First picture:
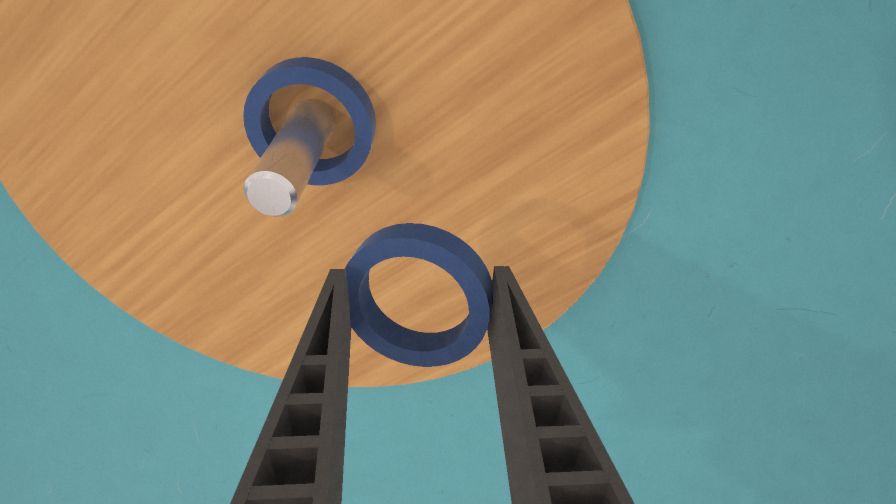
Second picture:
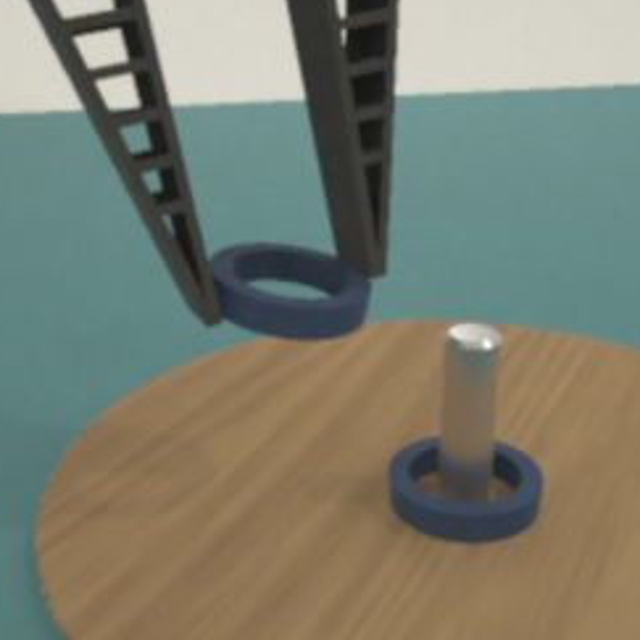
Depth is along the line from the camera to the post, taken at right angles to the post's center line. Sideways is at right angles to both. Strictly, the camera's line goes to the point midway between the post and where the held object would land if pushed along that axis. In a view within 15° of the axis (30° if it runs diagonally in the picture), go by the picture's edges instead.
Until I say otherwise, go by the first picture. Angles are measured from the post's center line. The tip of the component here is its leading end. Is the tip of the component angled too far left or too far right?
Too far right
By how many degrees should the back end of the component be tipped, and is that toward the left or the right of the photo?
10°, toward the right.
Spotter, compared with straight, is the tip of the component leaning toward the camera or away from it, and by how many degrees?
Away from the camera, 4°
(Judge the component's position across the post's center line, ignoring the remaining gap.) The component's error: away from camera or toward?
Away from the camera.
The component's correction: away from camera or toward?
Toward the camera.
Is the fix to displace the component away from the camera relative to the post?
No
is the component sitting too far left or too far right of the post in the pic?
too far right
